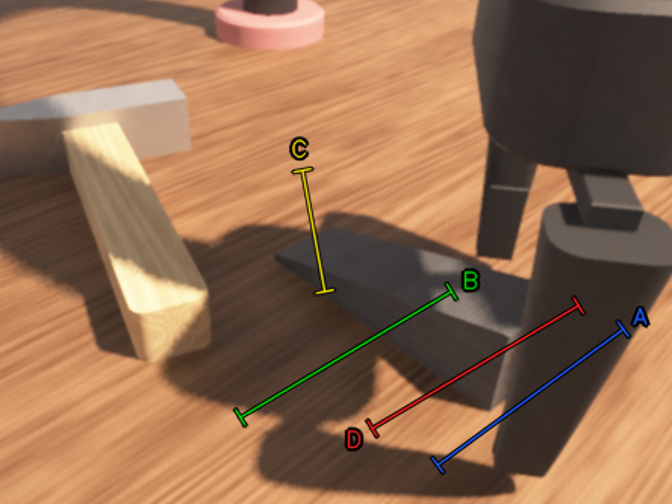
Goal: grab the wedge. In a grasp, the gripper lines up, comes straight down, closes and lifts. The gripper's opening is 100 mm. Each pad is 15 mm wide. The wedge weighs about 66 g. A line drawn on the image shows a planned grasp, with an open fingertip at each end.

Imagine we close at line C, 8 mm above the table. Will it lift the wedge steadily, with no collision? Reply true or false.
false
